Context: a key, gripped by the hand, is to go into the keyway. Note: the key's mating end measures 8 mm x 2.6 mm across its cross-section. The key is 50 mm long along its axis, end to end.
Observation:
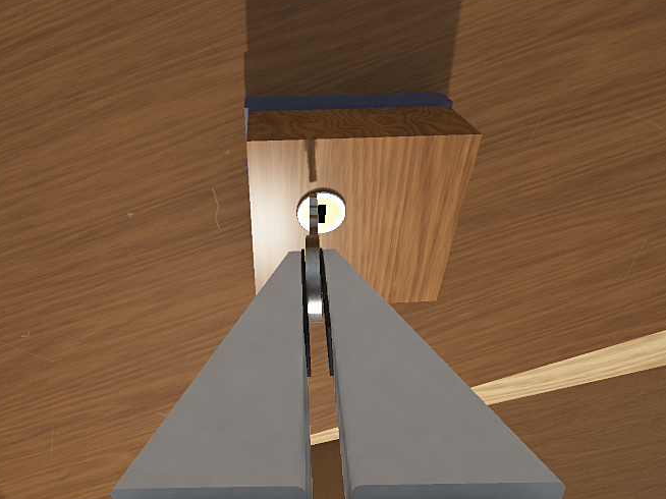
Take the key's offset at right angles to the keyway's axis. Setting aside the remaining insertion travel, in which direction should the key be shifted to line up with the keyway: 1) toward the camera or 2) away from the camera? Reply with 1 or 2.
2
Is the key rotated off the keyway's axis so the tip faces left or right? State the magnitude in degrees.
right, 7°
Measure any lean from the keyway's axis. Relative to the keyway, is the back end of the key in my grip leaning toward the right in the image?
No
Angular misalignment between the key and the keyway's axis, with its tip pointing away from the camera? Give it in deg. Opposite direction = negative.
-4
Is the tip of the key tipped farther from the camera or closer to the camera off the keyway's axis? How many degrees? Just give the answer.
closer, 4°
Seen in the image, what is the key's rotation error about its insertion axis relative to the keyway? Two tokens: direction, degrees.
anticlockwise 5
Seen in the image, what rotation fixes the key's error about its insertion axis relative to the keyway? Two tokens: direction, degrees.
clockwise 5
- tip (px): (313, 196)
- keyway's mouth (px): (321, 213)
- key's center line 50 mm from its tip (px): (314, 312)
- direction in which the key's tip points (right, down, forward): [0.06, -0.62, 0.79]
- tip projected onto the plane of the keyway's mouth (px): (312, 190)
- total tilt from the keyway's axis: 8°
